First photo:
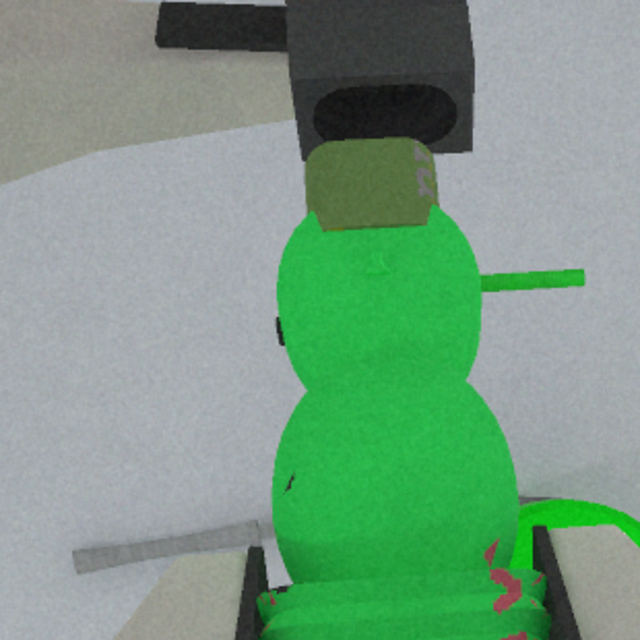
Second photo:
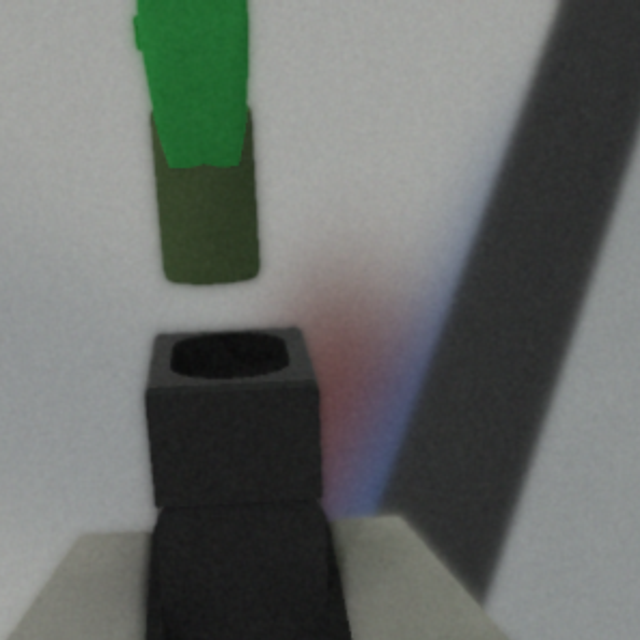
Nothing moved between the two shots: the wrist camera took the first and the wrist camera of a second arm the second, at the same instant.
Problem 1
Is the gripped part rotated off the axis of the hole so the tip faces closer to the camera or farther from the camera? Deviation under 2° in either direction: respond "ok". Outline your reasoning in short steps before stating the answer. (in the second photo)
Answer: Tip at [212, 269]
10 mm back along its center line: [201, 113]
If it were straight, that would be at [201, 113]
The difference has a component of 0.0 px closer to the camera
At about 1.0 px/mm, that's 0.0 / 1.0 = 0.0 mm
Its back end leans asin(0.0 / 10) = 0° that way
Answer: ok
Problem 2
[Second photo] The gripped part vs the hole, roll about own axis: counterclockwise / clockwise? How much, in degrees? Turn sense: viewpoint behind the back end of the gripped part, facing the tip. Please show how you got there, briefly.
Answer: Across its tip, its midline runs from [166, 271] to [258, 267]
Matched to the hole, that would run from [166, 271] to [258, 267]
So it's rolled about 0°
Answer: 0°
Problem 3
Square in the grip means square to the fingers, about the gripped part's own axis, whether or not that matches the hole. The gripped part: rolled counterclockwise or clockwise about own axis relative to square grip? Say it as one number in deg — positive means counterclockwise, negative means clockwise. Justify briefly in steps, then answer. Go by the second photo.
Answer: Across its tip, its midline runs from [166, 271] to [258, 267]
Square in the fingers, that would run from [166, 271] to [258, 267]
So it's rolled about 0°
Answer: 0
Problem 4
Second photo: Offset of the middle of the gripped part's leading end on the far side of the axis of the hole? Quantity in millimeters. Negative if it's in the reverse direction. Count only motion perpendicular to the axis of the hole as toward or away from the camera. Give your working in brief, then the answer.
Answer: The second photo: tip at [212, 269], hole at [229, 353]
The first photo: tip at [369, 162], hole at [385, 117]
Let g be the gap along the axis, d the offset away from the second photo's camera, and s the offset to the right in the second photo
s ≈ -0.8 mm
In the second photo it looks 5.7 mm out along the axis: 0.97 g + 0.22 d = 5.7
In the first photo it looks -1.9 mm across the axis (right is positive): 1.0 d - 0.02 s = -1.9
Solving: g = 6.3 mm, d = -1.9 mm
Answer: -1.9
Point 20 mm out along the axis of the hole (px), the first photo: [399, 282]
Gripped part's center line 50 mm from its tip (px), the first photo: [406, 639]
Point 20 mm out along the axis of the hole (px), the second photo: [209, 50]
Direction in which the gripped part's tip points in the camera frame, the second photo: [0.03, 0.90, 0.43]
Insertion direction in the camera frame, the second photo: [0.03, 0.90, 0.43]
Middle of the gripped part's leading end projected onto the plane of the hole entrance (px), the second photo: [218, 360]
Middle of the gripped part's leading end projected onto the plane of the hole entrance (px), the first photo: [365, 112]
